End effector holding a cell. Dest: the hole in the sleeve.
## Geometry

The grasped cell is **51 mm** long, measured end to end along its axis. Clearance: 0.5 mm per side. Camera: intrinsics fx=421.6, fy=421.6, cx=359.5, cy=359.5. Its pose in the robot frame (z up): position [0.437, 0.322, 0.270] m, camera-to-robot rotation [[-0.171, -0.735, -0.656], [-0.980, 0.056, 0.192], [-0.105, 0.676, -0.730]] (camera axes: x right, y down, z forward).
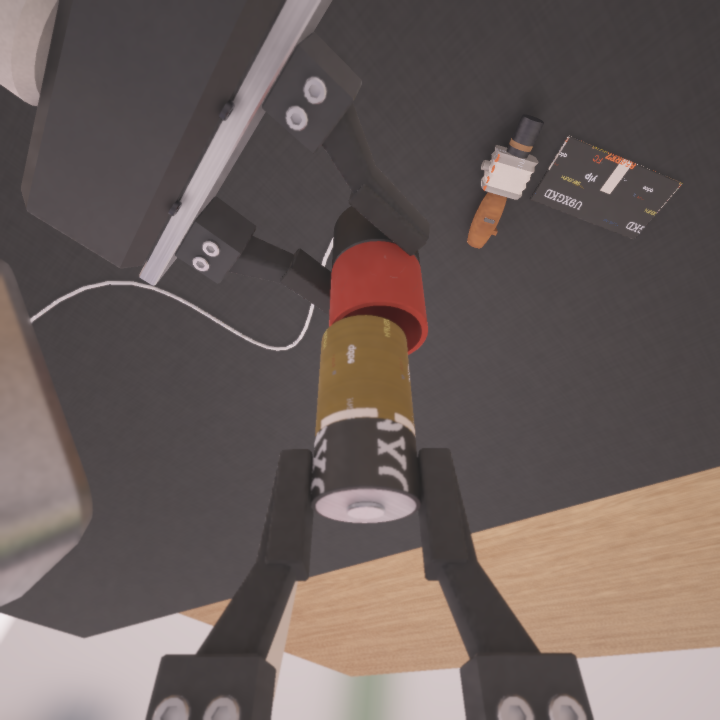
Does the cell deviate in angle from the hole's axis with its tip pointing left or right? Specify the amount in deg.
0°
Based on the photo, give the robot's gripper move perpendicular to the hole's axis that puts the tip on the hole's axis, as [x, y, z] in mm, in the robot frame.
[-0.5, -4.4, -0.4]
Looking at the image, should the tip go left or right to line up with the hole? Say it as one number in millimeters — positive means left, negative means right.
-4.4
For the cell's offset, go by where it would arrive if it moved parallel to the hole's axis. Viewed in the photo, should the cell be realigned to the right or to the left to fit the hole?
Right
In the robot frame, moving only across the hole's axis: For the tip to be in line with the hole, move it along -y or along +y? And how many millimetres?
-y, 4.4 mm
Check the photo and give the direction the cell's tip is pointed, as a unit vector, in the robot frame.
[0.18, 0.08, -0.98]
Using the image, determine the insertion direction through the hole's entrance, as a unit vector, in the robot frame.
[0.23, 0.07, -0.97]
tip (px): [364, 343]
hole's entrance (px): [378, 334]
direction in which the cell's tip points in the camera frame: [0.00, -0.79, 0.61]
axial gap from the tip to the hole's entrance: 3.2 mm
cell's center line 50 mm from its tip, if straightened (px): [365, 510]
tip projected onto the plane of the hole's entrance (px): [363, 335]
